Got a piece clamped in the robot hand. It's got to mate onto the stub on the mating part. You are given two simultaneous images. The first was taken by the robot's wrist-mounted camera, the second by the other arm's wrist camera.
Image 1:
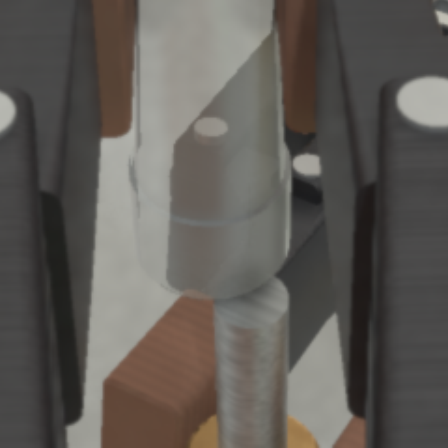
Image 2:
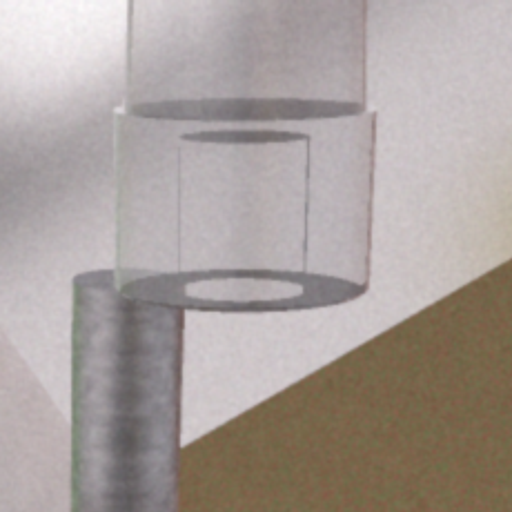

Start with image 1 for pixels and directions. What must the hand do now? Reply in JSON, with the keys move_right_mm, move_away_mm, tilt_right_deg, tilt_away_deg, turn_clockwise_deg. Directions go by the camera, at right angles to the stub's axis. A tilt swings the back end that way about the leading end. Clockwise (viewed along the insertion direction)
{"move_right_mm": 3.9, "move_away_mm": -7.6, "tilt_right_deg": 0, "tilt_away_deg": 2, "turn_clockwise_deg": 0}
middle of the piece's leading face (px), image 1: (211, 239)
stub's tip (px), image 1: (251, 298)
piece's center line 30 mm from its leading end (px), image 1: (205, 21)
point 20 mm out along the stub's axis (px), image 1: (249, 151)
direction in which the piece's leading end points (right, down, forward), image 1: [0.03, 0.80, 0.60]
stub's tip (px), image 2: (128, 280)
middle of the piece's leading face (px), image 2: (241, 289)
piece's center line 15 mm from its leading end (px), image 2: (245, 42)
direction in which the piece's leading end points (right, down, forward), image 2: [0.01, 0.93, 0.36]
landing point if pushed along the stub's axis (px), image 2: (241, 297)
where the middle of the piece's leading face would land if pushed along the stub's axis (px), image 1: (211, 242)
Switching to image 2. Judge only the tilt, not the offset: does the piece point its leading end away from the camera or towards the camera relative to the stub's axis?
towards
